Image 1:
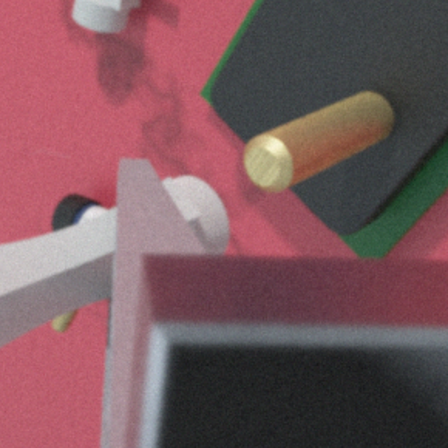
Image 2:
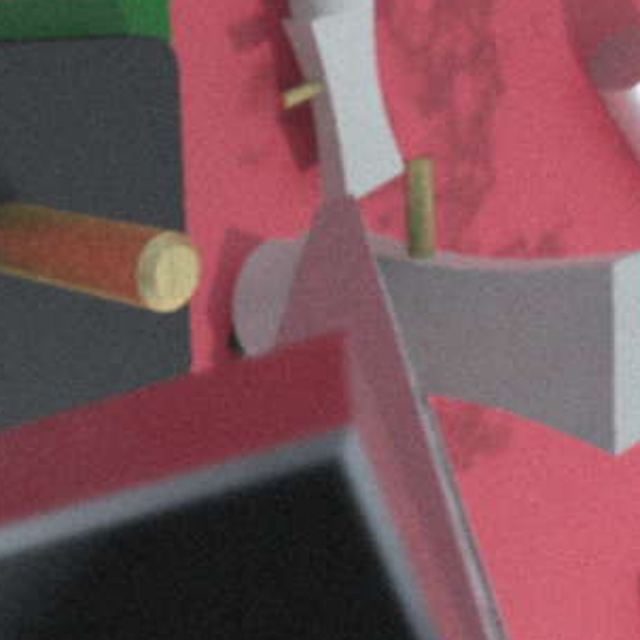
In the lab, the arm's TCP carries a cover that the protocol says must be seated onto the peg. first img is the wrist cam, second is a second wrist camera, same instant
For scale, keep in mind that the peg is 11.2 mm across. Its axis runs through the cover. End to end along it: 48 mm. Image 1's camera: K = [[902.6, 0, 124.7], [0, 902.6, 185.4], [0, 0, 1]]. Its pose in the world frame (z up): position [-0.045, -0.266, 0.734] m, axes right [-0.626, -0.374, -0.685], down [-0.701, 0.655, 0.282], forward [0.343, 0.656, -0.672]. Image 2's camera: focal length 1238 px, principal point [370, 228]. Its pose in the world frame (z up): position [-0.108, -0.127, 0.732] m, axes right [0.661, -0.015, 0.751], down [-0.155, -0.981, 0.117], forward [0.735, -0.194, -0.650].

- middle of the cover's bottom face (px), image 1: [196, 220]
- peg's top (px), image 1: [262, 166]
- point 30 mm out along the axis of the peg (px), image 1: [157, 215]
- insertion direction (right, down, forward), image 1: [0.68, -0.28, 0.67]
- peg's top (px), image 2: [176, 273]
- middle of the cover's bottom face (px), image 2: [275, 300]
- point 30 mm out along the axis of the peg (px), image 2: [335, 307]
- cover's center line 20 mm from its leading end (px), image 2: [406, 318]
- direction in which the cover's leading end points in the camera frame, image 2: [-0.80, -0.07, 0.60]
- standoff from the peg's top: 0.0231 m
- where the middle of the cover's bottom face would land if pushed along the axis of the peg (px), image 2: [155, 274]
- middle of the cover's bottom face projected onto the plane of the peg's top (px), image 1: [274, 182]

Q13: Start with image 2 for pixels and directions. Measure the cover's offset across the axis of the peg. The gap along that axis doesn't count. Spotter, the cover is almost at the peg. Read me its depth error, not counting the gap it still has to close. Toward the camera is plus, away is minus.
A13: +3.6 mm

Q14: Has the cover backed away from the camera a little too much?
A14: No

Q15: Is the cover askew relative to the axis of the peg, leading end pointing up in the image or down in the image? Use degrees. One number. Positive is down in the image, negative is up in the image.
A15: +3

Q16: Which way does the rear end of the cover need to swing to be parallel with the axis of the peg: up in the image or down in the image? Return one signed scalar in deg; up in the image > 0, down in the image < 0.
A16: -3

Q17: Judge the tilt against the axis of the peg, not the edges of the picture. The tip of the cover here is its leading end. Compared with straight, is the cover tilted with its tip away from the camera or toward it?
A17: It's tilted with its tip toward the camera.

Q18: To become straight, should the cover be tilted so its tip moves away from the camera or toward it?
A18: It should be tilted so its tip moves away from the camera.
